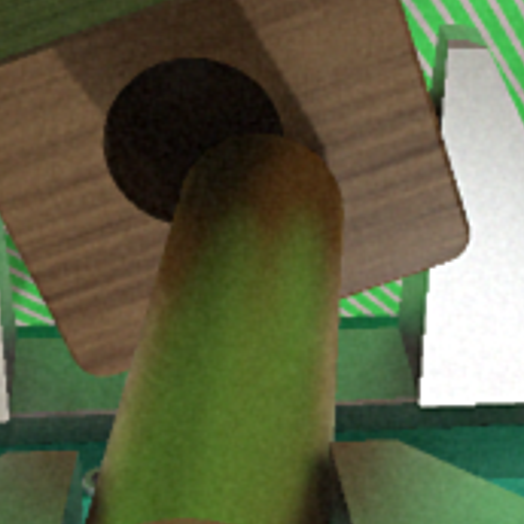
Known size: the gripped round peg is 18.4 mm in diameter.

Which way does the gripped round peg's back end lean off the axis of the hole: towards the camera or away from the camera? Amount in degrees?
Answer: 0°
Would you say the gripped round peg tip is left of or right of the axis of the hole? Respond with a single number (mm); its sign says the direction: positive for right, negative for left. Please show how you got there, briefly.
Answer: Tip at (263, 203), hole at (194, 145)
Gap along the axis ≈ 1.0 mm
Pushed straight in, it lands at (262, 199)
Its miss has a component of 64.0 px right
Scale that way ≈ 8.95 px/mm
Offset = 64.0 / 8.95 = 7.2 mm
So: 7.2
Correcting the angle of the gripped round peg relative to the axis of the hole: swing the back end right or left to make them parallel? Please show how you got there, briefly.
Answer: Tip at (263, 203)
50 mm back along its center line: (221, 455)
If it were straight, that would be at (293, 454)
The difference has a component of 71.5 px left
At about 12.15 px/mm, that's 71.5 / 12.15 = 5.9 mm
Its back end leans asin(5.9 / 50) = 7° that way, so its tip points right
So: Right
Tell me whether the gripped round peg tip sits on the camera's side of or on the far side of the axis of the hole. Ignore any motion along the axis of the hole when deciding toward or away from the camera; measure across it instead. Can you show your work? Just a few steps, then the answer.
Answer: Tip at (263, 203), hole at (194, 145)
Gap along the axis ≈ 1.0 mm
Pushed straight in, it lands at (262, 199)
Its miss has a component of 58.7 px away from the camera
Scale that way ≈ 8.3 px/mm
Offset = 58.7 / 8.3 = 7.1 mm
So: Far side
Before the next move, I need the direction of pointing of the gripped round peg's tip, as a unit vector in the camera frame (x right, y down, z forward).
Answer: [0.00, -0.52, 0.85]
